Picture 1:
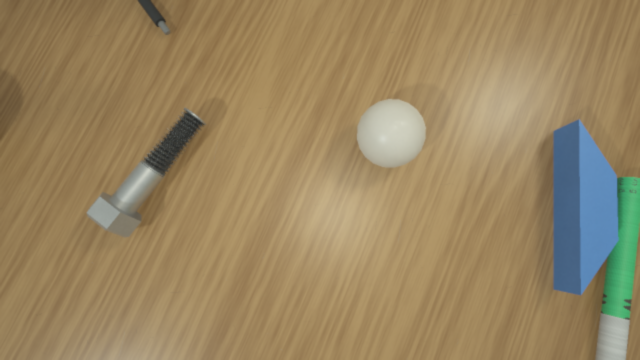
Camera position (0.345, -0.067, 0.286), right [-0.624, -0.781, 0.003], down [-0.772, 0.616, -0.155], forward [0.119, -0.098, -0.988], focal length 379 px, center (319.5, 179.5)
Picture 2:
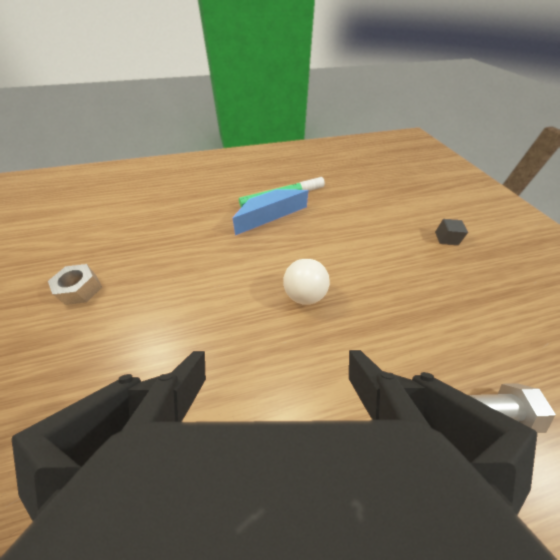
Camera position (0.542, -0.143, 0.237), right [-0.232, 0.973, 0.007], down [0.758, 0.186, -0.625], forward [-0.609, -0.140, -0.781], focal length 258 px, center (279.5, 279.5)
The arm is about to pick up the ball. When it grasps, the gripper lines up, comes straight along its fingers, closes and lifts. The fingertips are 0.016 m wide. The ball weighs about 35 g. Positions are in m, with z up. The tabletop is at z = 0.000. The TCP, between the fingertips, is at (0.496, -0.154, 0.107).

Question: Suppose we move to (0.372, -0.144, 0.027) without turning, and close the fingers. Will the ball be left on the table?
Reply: No

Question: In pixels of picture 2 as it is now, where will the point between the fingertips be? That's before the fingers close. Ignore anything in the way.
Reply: (315, 281)

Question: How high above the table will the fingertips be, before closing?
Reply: 0.027 m
